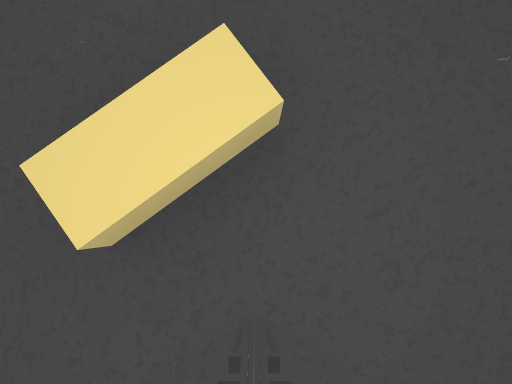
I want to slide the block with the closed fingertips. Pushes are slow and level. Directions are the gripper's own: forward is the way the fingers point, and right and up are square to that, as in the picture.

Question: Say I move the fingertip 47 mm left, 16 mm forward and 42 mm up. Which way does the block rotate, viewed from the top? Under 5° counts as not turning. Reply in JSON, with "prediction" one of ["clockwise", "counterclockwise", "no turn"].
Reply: {"prediction": "clockwise"}

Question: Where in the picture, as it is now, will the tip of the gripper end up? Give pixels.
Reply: [107, 179]

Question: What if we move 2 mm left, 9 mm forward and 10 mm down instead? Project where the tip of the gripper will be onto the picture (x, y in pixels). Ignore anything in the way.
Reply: [248, 334]

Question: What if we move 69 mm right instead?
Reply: [477, 325]

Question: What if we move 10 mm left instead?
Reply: [220, 325]
